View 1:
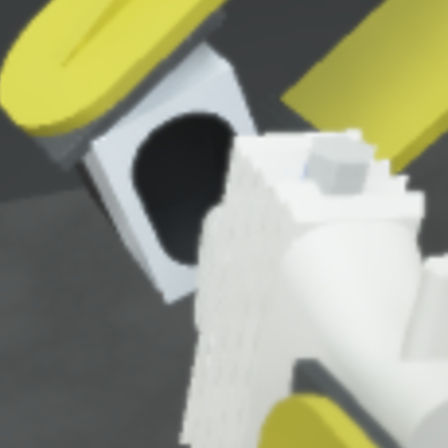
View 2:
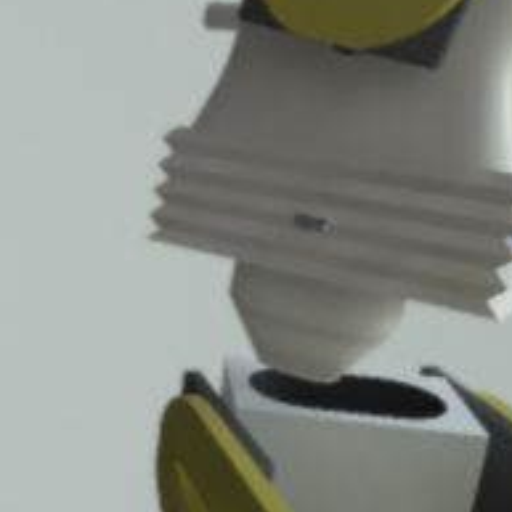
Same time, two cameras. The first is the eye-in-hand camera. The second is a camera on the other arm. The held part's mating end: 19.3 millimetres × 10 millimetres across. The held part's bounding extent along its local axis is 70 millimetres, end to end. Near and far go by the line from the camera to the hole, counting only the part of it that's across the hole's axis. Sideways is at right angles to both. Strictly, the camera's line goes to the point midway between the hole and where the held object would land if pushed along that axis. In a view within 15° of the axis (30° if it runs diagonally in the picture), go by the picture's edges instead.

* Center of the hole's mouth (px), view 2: [344, 392]

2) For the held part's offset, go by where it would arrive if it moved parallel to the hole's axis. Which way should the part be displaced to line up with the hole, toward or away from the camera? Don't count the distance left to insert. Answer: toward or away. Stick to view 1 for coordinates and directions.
toward

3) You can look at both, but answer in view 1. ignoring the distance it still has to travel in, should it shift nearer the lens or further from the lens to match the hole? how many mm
nearer the lens, 5.6 mm
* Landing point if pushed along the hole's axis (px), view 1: [212, 227]

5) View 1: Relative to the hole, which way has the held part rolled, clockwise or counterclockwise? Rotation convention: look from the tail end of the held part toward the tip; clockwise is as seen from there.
Clockwise

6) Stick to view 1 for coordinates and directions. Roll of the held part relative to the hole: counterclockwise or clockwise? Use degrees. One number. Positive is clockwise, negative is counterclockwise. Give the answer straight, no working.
28
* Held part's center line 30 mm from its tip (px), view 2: [353, 122]

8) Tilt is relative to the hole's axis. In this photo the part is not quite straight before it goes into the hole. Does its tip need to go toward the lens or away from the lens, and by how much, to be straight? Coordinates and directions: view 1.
Toward the lens, 5°

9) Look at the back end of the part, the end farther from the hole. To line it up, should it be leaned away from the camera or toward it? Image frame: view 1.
Away
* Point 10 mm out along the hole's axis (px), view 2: [358, 314]
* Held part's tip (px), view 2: [296, 370]
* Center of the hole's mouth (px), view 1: [197, 191]
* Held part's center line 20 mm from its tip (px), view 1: [290, 335]
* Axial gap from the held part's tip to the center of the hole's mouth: 2.2 mm
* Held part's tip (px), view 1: [220, 237]
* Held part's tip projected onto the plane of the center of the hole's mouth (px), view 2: [293, 386]
